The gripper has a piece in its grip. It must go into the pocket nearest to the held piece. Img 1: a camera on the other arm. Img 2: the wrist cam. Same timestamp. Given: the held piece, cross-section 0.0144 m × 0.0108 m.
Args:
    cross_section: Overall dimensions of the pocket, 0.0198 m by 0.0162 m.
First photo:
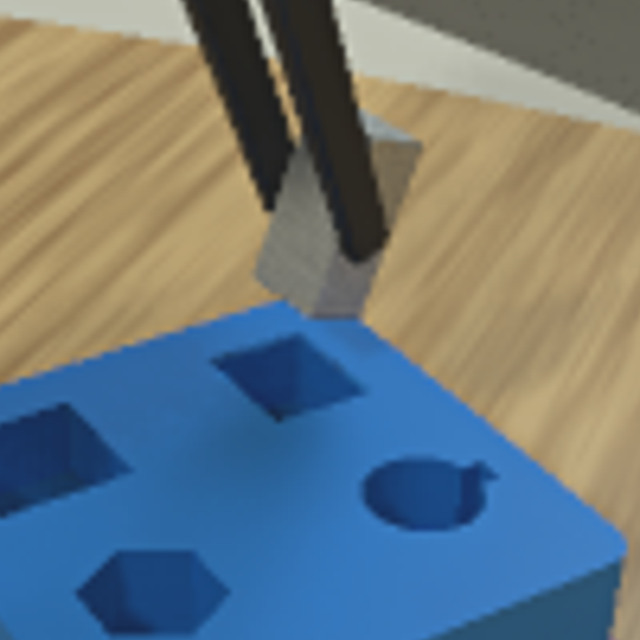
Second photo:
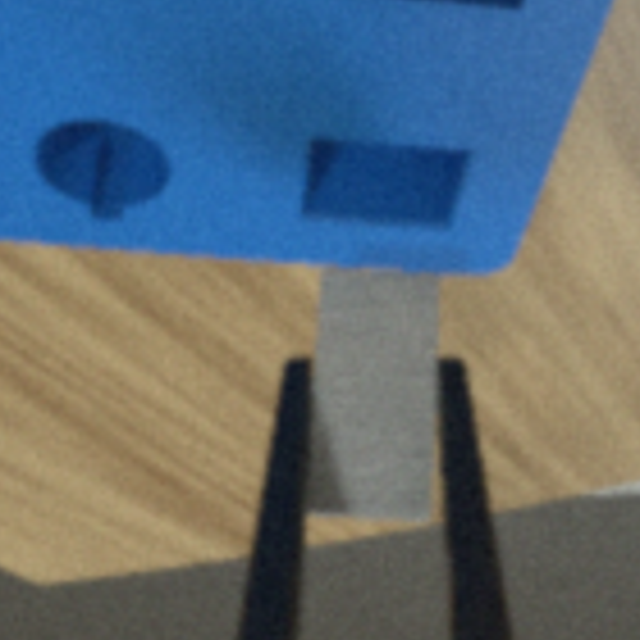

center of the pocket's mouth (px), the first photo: [288, 374]
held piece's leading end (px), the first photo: [305, 299]
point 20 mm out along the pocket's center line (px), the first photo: [291, 263]
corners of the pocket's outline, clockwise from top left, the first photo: [212, 359], [298, 333], [366, 390], [278, 419]
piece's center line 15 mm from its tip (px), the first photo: [336, 210]
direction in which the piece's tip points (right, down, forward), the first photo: [-0.30, 0.80, 0.51]
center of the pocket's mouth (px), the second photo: [382, 187]
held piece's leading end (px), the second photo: [380, 281]
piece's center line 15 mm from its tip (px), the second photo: [375, 399]
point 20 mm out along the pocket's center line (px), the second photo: [383, 318]
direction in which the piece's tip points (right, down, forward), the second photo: [0.05, -0.95, 0.30]
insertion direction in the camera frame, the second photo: [0.00, -0.79, 0.61]
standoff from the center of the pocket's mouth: 12.9 mm
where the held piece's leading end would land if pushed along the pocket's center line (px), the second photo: [380, 200]
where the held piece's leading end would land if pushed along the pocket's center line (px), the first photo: [303, 369]
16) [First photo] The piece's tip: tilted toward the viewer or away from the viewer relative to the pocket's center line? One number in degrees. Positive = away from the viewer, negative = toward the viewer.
-11
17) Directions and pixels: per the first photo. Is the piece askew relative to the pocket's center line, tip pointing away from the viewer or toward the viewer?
toward
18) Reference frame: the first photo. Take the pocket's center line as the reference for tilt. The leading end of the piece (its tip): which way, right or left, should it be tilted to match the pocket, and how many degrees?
Right, 17°
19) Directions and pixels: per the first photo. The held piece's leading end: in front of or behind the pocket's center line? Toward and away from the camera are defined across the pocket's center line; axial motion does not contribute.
behind
